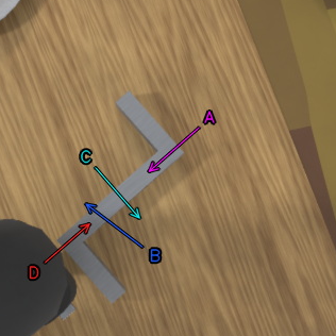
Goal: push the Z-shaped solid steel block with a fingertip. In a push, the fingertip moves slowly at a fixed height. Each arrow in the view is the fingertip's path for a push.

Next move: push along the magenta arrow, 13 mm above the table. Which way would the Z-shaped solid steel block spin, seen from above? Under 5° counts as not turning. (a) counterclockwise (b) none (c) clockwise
b
